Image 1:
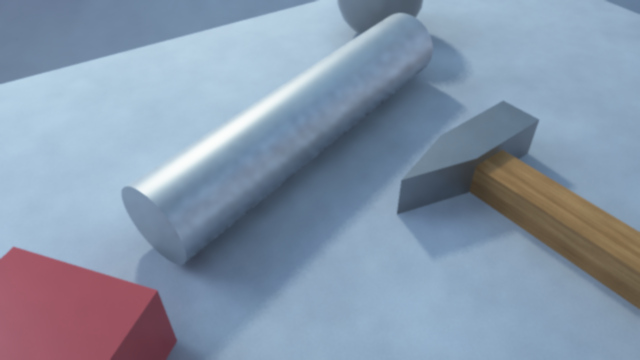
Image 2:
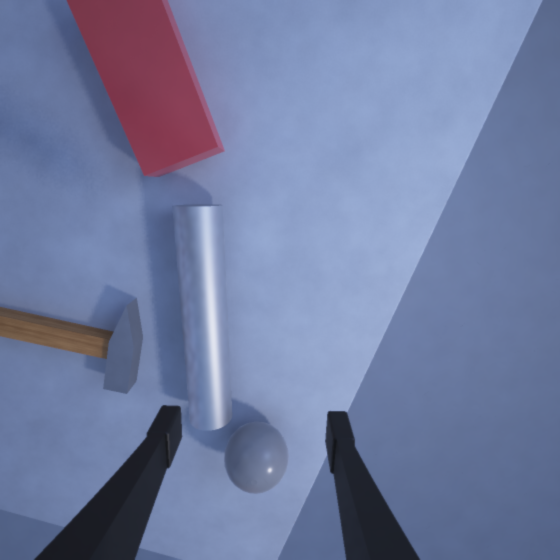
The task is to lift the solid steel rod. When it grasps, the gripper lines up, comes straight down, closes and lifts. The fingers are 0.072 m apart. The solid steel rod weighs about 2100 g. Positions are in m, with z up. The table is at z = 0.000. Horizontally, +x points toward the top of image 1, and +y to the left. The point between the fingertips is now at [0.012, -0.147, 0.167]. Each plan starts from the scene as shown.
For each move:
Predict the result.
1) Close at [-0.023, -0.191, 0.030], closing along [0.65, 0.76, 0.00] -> It slips out of the fingers as they lift.
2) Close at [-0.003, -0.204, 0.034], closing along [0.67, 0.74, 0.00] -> It slips out of the fingers as they lift.
